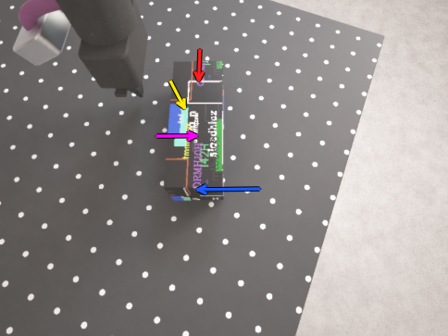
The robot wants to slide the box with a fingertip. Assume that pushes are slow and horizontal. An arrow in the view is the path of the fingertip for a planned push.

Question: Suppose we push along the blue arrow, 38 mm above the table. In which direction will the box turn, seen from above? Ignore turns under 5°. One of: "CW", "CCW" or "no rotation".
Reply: CW
